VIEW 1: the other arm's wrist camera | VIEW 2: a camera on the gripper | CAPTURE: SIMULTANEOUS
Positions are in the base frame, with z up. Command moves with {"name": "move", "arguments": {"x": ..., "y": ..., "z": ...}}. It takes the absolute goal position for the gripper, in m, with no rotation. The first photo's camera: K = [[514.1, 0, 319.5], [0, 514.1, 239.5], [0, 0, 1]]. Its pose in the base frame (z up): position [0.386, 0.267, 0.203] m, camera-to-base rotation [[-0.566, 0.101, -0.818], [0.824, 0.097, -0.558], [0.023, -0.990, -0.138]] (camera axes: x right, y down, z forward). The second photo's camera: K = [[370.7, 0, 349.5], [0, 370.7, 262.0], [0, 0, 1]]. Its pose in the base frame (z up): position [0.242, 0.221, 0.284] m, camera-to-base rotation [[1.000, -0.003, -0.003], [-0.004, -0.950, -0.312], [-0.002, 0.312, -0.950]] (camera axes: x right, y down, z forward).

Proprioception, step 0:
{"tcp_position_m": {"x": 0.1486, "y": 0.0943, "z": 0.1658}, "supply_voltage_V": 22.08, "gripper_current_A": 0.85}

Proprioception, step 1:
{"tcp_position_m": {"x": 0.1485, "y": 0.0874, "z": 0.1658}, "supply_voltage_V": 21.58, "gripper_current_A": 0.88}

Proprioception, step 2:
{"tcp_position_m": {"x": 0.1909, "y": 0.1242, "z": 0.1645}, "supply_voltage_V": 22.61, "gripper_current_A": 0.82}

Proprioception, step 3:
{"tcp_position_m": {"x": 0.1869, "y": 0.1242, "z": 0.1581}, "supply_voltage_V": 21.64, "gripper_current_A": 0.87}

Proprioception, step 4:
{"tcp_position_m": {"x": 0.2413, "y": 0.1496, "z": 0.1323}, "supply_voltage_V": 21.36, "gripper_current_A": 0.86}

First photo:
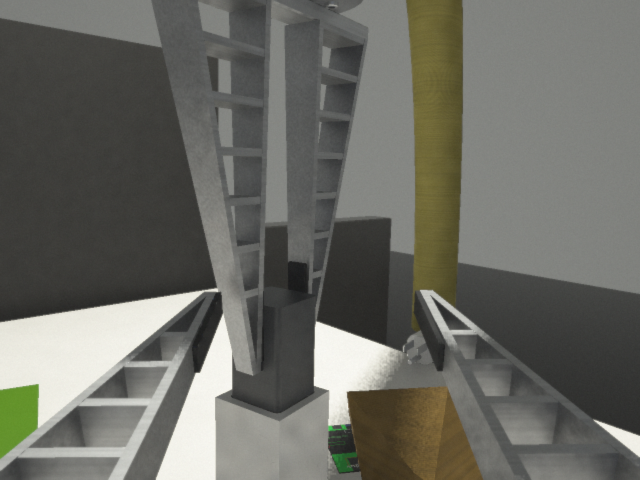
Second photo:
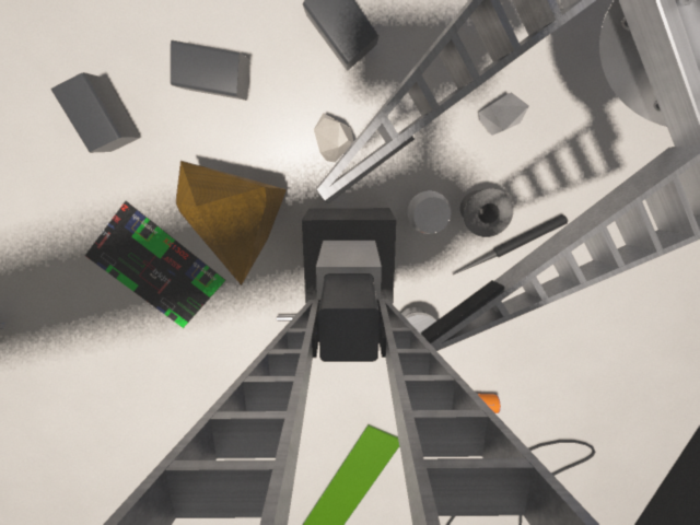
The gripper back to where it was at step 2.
{"name": "move", "arguments": {"x": 0.1909, "y": 0.1242, "z": 0.1645}}
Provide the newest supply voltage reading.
21.36 V
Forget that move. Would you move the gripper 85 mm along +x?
{"name": "move", "arguments": {"x": 0.3263, "y": 0.1496, "z": 0.1323}}
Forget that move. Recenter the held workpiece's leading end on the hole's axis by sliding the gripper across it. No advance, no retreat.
{"name": "move", "arguments": {"x": 0.2413, "y": 0.1496, "z": 0.1323}}
